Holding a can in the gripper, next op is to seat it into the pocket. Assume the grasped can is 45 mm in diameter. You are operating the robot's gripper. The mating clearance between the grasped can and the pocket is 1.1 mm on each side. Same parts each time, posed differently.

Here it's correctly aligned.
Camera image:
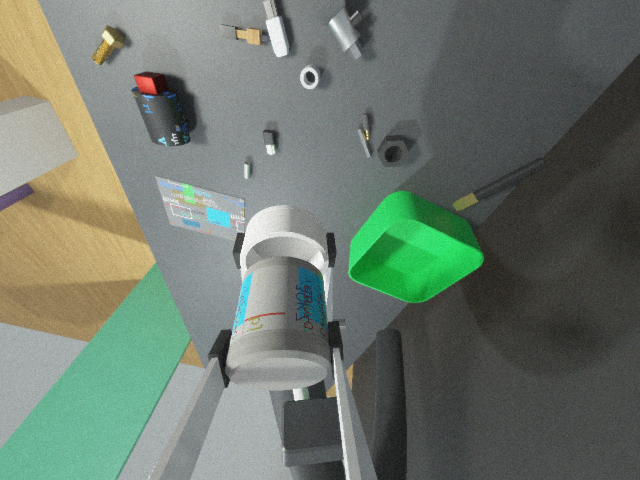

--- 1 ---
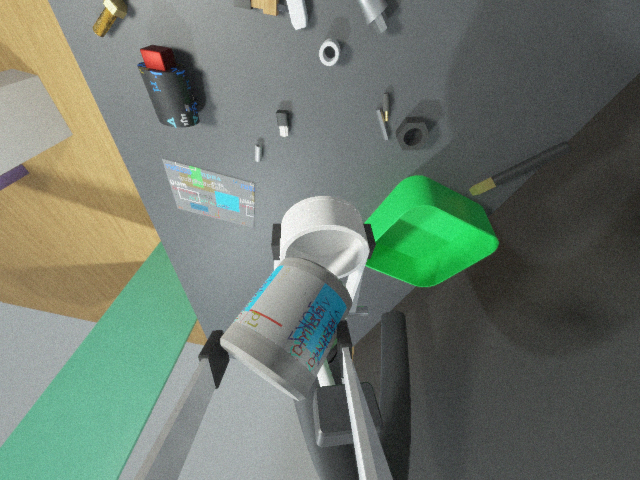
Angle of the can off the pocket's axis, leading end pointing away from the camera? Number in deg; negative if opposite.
-1
